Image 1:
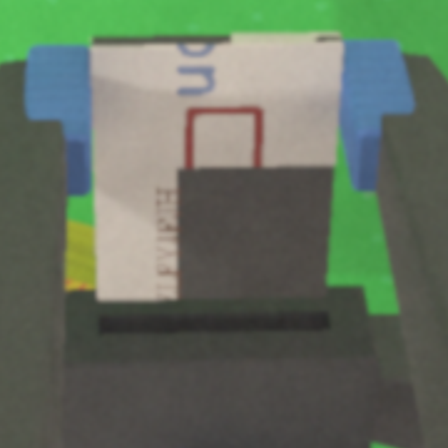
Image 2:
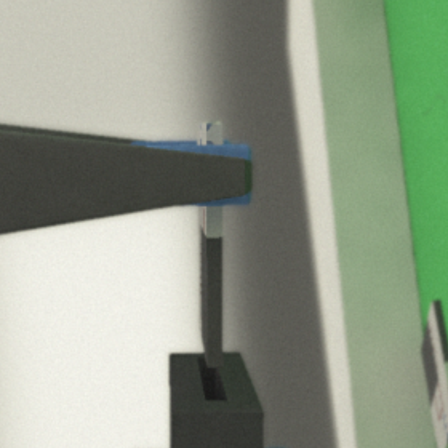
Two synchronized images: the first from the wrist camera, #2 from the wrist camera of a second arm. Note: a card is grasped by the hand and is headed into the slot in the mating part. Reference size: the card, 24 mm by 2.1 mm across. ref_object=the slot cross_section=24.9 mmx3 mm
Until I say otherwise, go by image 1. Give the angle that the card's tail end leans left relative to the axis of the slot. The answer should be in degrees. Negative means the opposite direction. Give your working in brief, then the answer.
Leading end at (211, 292)
30 mm back along its center line: (215, 56)
If it were straight, that would be at (215, 56)
The difference has a component of 0.5 px right
At about 10.43 px/mm, that's 0.5 / 10.43 = 0.0 mm
Its tail end leans asin(0.0 / 30) = 0° that way
So: 0
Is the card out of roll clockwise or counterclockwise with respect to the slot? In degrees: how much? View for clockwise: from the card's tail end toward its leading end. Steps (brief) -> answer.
Across its leading end, its midline runs from (97, 294) to (325, 291)
Matched to the slot, that would run from (97, 294) to (325, 291)
So it's rolled about 0°
So: 0 deg
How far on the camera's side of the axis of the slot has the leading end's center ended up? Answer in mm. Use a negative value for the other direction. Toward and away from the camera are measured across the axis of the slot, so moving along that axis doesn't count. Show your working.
Image 1: leading end at (211, 292), slot at (213, 322)
Image 2: leading end at (209, 348), slot at (210, 377)
Let g be the gap along the axis, d the offset away from image 1's camera, and s the offset to the right in image 1
s ≈ -0.3 mm
In image 1 it looks 3.0 mm out along the axis: 0.73 g + 0.68 d = 3.0
In image 2 it looks -0.2 mm across the axis (right is positive): 1.0 d - 0.01 s = -0.2
Solving: g = 4.3 mm, d = -0.2 mm
So: 0.2
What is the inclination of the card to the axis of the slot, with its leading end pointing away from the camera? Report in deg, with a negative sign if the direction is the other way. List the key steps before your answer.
If it were straight, the card would be seen about 48° from end-on
It's seen about 48° from end-on
Its tail end leans 48 - 48 = 0°
So: 0
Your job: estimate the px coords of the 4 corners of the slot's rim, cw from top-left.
(97, 314), (328, 310), (331, 330), (97, 334)
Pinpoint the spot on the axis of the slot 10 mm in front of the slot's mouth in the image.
(215, 250)
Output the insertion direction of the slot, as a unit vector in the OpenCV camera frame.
[0.02, 0.87, 0.50]
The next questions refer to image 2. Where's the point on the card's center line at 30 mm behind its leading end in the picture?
(208, 136)
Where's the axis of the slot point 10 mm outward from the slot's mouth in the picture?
(210, 309)
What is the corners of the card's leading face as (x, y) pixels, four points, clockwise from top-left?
(198, 331), (212, 330), (223, 368), (207, 368)
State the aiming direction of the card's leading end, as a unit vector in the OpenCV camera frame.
[0.01, 0.97, 0.24]
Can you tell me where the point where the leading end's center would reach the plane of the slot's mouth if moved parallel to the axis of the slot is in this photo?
(209, 376)
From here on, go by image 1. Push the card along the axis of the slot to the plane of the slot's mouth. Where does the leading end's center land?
(210, 323)
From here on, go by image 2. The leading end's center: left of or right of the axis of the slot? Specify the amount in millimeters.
left, 0.2 mm
